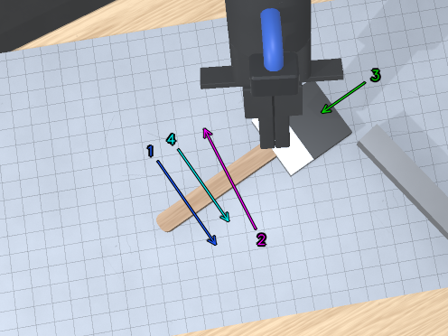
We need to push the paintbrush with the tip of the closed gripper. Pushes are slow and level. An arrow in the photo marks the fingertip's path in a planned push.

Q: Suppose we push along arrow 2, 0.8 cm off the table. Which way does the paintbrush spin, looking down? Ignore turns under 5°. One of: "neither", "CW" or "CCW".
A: CW
